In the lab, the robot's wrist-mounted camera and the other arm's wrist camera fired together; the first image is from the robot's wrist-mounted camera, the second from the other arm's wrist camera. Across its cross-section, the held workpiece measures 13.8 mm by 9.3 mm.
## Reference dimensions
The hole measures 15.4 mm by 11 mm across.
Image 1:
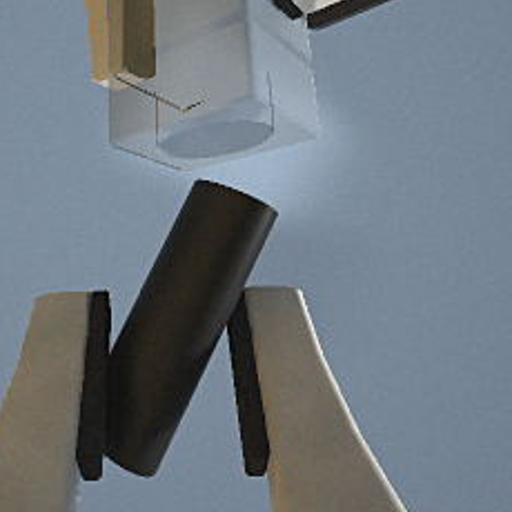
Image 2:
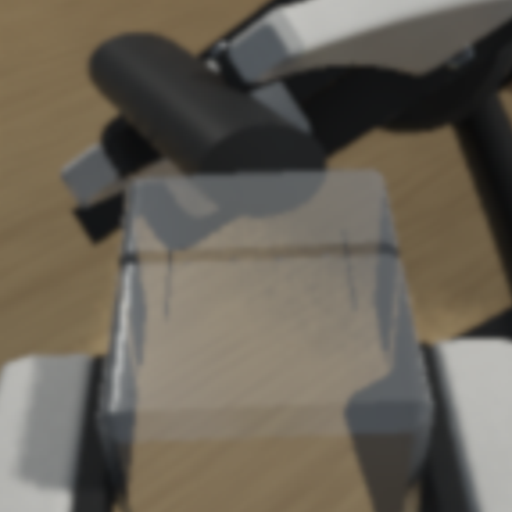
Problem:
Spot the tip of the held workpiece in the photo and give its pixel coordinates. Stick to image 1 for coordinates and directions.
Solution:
(234, 197)
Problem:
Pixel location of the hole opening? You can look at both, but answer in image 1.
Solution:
(213, 141)
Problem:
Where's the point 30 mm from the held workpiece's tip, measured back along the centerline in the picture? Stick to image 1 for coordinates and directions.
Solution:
(120, 432)
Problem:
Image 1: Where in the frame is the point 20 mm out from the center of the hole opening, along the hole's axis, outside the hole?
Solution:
(223, 310)
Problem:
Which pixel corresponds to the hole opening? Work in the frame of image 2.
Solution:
(257, 243)
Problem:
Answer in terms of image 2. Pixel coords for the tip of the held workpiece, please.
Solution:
(265, 171)
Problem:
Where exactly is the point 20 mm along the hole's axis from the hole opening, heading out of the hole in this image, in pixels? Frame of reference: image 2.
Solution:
(252, 108)
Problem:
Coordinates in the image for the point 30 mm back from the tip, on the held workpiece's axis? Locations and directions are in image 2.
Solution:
(145, 72)
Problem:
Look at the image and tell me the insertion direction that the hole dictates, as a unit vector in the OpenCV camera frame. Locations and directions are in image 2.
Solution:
[0.01, 0.62, -0.78]
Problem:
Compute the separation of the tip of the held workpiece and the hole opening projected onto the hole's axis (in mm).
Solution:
7 mm
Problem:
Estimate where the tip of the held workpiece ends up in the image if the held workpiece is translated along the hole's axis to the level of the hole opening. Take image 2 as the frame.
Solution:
(268, 222)
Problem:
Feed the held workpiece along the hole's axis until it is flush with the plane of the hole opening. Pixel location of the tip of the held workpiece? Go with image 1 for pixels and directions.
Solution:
(230, 144)
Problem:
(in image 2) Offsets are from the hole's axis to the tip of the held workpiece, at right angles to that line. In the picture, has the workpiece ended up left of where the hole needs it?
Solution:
No
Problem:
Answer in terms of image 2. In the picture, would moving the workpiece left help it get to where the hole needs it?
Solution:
Yes
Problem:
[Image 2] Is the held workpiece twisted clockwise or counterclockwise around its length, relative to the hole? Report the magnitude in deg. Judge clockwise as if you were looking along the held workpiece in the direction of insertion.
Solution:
Counterclockwise, 22 degrees
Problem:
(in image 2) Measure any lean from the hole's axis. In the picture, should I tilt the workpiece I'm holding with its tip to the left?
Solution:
Yes
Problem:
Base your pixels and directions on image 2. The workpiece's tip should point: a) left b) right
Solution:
a
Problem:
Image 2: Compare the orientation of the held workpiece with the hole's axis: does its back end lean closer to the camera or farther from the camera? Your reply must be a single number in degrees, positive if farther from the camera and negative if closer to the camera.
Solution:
12
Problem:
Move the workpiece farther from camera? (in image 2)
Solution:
Yes
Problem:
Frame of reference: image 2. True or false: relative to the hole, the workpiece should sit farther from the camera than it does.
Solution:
True
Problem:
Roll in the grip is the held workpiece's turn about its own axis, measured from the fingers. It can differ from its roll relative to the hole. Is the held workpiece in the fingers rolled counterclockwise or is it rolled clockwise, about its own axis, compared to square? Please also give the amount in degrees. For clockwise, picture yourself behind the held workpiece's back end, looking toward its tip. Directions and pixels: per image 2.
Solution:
Clockwise, 27 degrees
